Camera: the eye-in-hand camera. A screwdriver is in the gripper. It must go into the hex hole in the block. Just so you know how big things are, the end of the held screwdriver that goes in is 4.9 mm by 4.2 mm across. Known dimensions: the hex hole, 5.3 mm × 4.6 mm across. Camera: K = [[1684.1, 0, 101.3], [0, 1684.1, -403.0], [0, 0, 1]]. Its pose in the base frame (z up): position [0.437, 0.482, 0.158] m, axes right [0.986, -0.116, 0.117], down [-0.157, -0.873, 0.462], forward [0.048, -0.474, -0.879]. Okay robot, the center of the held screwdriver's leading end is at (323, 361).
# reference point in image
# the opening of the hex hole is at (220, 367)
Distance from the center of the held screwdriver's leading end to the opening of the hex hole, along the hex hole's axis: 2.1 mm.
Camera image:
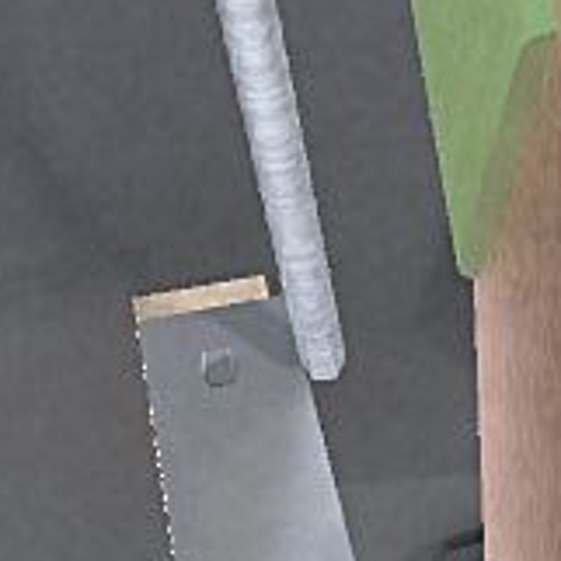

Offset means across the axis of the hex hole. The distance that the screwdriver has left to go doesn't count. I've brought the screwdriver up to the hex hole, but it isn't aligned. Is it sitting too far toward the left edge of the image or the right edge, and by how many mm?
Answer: The right edge, 11 mm

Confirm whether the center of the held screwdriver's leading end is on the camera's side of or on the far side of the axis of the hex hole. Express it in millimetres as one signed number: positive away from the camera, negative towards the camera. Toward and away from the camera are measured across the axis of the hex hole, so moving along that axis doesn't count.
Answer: -2

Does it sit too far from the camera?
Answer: No.

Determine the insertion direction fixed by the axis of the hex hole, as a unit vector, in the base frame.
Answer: [0.00, -1.00, 0.00]

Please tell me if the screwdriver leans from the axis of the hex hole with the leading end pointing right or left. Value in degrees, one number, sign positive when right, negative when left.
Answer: 4

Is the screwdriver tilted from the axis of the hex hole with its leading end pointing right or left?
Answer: right

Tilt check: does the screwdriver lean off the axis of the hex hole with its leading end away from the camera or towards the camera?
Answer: away

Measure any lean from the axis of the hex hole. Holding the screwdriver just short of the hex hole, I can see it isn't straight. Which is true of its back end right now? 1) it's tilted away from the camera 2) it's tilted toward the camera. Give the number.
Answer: 2

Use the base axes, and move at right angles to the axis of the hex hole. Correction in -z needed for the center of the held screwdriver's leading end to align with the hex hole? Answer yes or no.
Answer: yes

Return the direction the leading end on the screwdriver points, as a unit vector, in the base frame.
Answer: [0.09, -0.97, -0.20]
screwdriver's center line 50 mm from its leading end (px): (269, 109)
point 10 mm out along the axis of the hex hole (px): (212, 306)
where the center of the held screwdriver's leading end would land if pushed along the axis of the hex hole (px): (324, 373)
